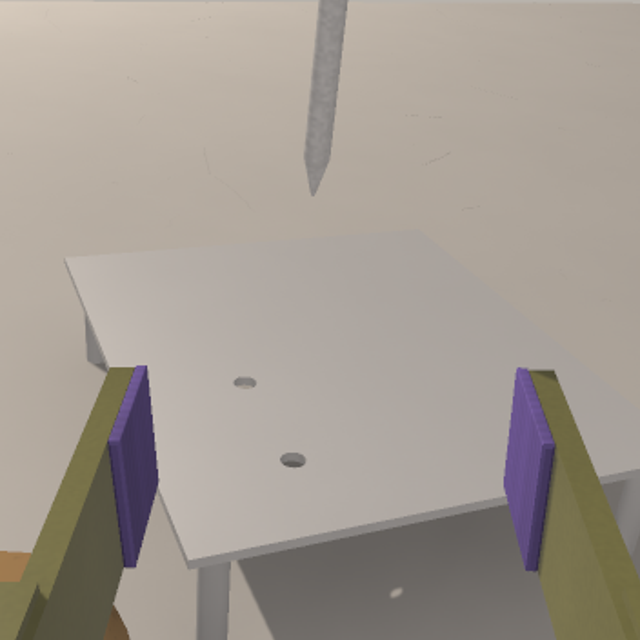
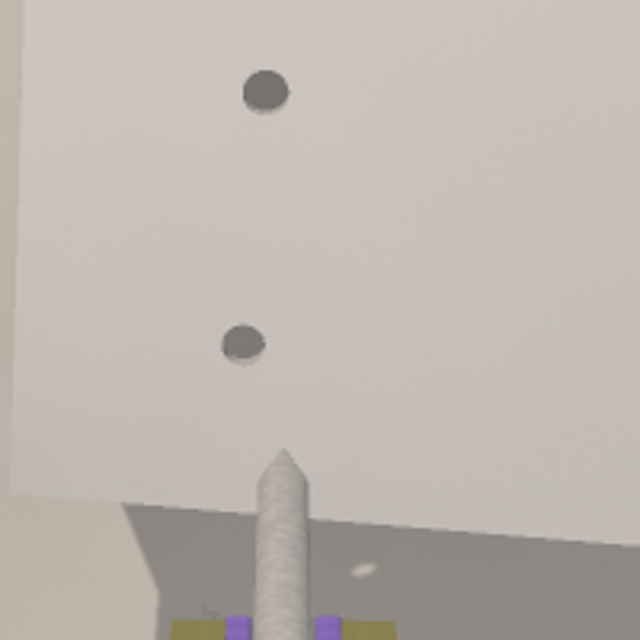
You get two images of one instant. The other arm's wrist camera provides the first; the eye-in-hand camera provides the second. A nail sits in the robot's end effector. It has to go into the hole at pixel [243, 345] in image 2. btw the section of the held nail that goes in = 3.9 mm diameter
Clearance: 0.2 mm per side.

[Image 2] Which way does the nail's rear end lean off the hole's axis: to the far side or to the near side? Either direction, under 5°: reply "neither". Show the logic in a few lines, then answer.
If it were straight, the nail would be seen about 25° from end-on
It's seen about 28° from end-on
Its rear end leans 28 - 25 = 3° to the far side, so its tip points to the near side
Answer: neither
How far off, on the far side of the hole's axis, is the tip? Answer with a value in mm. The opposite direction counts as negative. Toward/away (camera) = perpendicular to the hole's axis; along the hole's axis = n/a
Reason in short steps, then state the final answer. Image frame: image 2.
Image 2: tip at (283, 451), hole at (243, 345)
Image 1: tip at (312, 195), hole at (293, 459)
Let g be the gap along the axis, d the offset away from image 2's camera, and s the offset to the right in image 2
s ≈ 3.8 mm
In image 2 it looks 8.2 mm out along the axis: 0.37 g + 0.93 d - 0.02 s = 8.2
In image 1 it looks 39.6 mm out along the axis: 0.81 g - 0.52 d + 0.26 s = 39.6
Solving: g = 42.5 mm, d = -8.0 mm
Answer: -8.0
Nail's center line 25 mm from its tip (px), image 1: (330, 23)
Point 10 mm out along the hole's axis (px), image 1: (297, 408)
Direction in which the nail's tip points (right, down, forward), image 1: [-0.10, 0.84, 0.53]
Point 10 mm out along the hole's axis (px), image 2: (241, 384)
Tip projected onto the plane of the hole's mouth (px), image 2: (284, 269)
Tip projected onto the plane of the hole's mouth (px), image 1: (294, 429)
